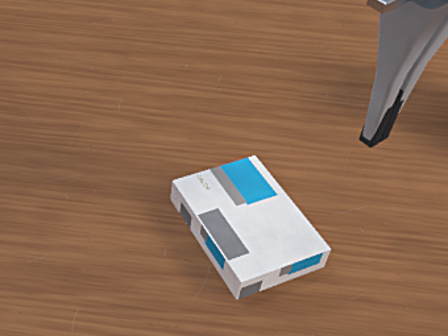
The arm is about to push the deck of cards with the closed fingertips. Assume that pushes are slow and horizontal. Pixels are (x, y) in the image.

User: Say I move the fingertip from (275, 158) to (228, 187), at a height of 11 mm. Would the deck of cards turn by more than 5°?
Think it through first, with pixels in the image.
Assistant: In the image, it goes mostly left.
The center of mass is at (246, 222).
The push's line passes above the center of mass.
Pushing left, above the center of mass, turns it counterclockwise.
Answer: Yes
